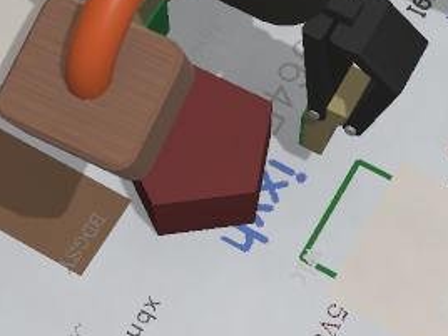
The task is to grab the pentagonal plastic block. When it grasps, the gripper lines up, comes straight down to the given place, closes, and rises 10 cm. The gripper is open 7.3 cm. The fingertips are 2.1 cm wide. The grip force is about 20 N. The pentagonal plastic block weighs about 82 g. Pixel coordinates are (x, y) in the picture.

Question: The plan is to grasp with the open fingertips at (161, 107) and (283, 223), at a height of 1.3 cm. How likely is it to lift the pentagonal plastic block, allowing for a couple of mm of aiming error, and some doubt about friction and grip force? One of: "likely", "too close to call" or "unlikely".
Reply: too close to call
